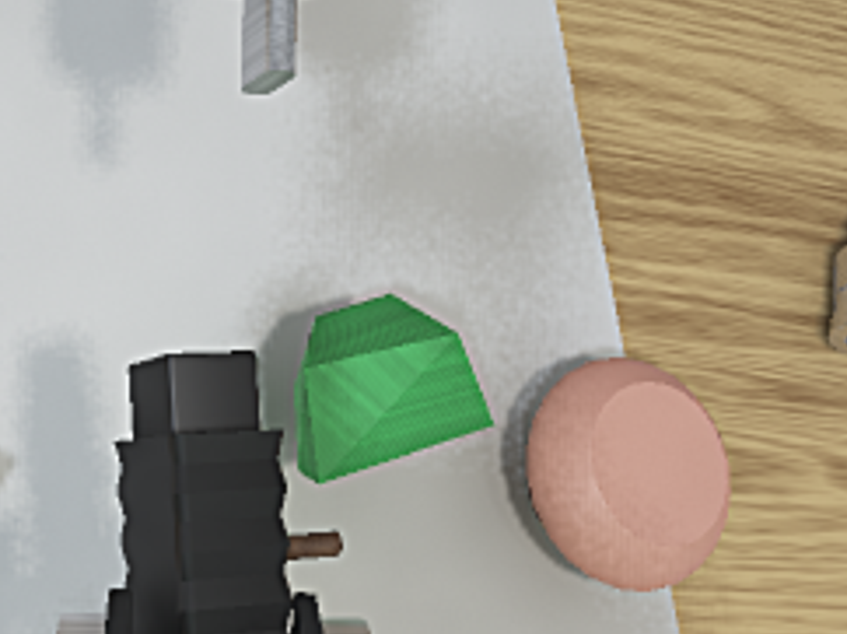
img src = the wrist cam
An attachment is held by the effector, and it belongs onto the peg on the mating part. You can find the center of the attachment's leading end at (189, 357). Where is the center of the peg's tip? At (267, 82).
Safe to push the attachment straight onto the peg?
Not yet. Tilt the attachment's rear end 5° left and 4° toward the camera, pivoting on its leading end. Turn it 5° clockwise, as seen from its rear end. Move the attachment 7.8 mm right and 2.7 mm away from the camera. Then guide it straight on.
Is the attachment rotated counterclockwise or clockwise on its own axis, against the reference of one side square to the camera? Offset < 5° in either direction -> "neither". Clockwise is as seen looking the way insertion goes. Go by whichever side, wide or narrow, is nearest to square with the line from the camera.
clockwise
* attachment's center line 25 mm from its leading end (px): (203, 588)
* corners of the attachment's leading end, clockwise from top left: (126, 364), (165, 353), (258, 349), (210, 361)
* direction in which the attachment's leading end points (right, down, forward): [-0.06, -1.00, -0.07]
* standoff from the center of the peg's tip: 30.7 mm
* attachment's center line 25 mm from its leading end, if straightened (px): (184, 589)
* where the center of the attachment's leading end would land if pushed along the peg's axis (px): (196, 73)
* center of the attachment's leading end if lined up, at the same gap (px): (261, 362)
